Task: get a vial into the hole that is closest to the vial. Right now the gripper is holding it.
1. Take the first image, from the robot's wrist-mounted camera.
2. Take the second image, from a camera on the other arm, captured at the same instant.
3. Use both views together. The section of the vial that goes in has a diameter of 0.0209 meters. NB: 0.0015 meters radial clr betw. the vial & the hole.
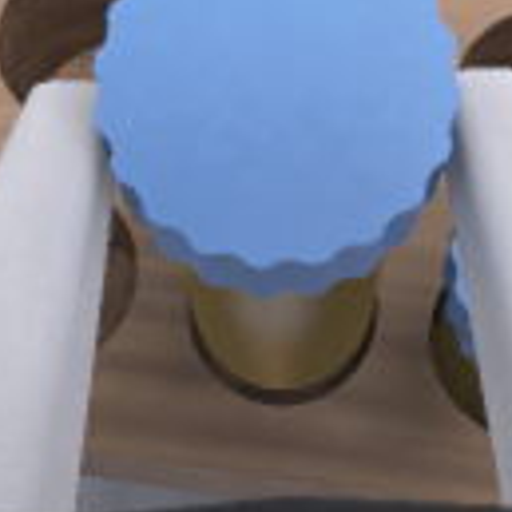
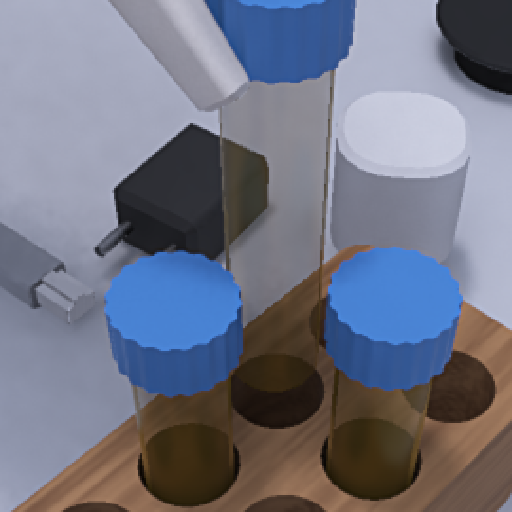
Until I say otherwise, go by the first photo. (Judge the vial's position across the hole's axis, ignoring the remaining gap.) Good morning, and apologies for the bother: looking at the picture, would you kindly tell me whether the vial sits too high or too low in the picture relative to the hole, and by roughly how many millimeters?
Too low, by 0.8 mm
